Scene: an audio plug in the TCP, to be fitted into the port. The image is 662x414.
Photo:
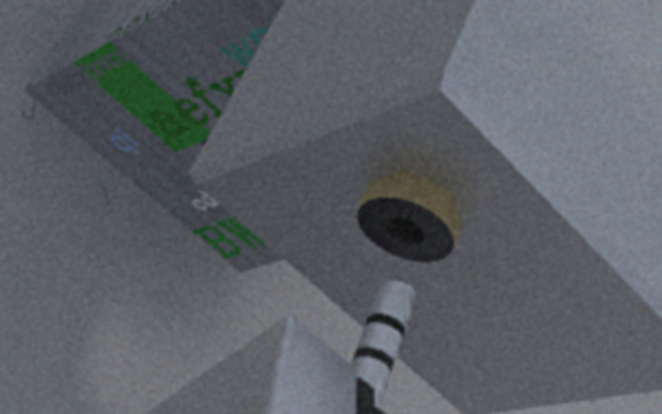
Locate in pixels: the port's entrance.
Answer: (405, 230)
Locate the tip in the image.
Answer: (399, 286)
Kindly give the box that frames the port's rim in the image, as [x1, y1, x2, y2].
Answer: [385, 216, 425, 243]
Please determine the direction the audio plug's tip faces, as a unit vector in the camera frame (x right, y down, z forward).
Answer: [0.28, -0.76, 0.58]
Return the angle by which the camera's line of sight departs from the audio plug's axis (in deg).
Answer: 58.0°
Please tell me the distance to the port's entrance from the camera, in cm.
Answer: 12.2 cm
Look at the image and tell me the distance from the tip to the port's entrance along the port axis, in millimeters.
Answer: 7 mm
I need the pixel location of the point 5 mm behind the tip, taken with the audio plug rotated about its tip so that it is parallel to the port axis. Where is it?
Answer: (380, 332)
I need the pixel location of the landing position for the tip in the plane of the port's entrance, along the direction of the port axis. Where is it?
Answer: (425, 222)
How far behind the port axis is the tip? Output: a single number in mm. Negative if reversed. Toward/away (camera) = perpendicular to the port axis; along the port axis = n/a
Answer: -3
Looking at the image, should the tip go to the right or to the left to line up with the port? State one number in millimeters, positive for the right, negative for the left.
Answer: -1
